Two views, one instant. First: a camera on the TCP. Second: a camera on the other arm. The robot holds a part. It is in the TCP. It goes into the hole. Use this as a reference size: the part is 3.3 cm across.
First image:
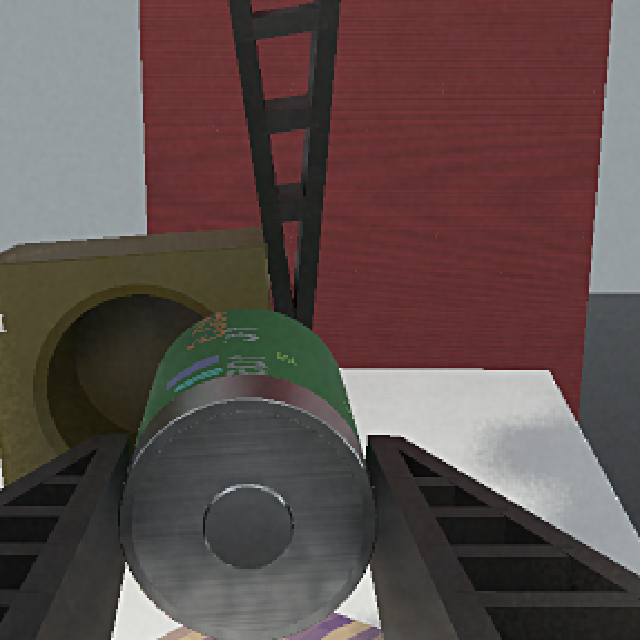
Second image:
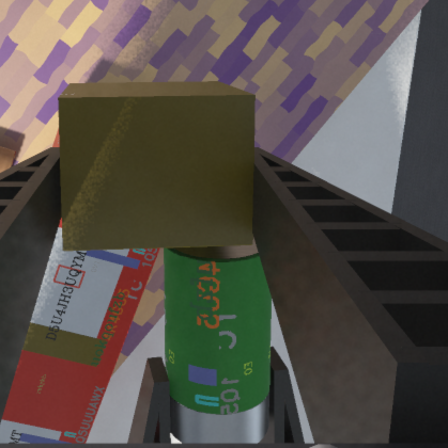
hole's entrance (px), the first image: (141, 392)
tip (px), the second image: (217, 240)
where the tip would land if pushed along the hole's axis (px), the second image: (218, 219)
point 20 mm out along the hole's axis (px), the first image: (130, 417)
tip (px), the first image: (248, 403)
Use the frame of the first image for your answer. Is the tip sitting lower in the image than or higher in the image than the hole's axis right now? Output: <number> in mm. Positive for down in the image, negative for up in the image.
+0.6
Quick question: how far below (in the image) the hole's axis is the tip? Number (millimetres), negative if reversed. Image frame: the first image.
+0.6
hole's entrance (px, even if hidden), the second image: (156, 222)
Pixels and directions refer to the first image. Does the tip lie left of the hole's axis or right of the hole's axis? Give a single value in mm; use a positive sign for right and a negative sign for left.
+18.8
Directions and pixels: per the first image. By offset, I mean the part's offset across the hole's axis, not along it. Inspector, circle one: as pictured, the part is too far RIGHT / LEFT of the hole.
Right
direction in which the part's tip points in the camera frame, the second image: [-0.01, -0.98, -0.20]
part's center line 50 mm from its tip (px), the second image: (216, 388)
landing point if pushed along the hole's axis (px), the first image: (249, 396)
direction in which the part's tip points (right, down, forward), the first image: [-0.01, -0.30, 0.95]
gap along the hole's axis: 6.5 mm
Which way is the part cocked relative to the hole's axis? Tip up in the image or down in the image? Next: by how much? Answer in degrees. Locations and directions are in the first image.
up, 3 deg
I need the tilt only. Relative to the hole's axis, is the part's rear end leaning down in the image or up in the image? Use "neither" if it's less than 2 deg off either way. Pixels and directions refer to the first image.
down
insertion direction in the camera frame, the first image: [0.00, -0.26, 0.97]
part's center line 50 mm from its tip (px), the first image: (248, 497)
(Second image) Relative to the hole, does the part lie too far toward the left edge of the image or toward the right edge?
It lies too far toward the right edge.
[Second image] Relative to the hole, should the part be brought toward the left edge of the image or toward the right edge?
It should be brought toward the left edge.
